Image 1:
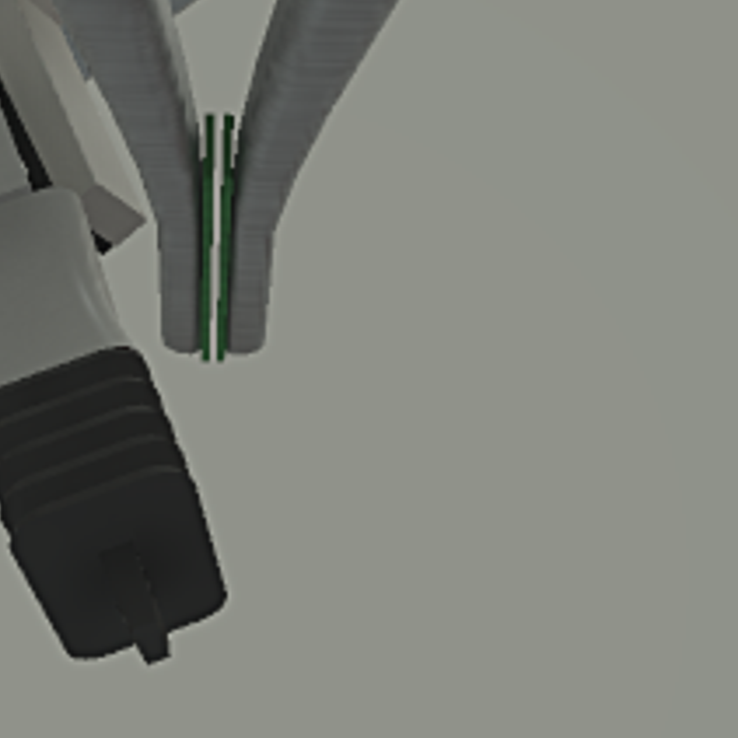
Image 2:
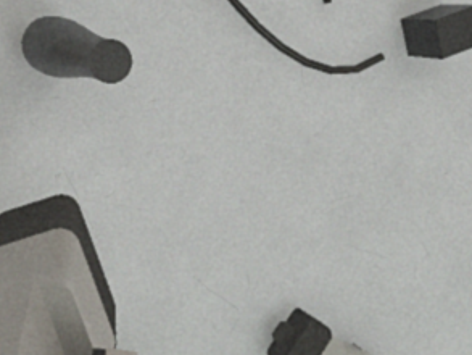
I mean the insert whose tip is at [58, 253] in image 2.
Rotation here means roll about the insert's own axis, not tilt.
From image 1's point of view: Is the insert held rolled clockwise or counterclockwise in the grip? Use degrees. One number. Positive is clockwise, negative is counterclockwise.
27
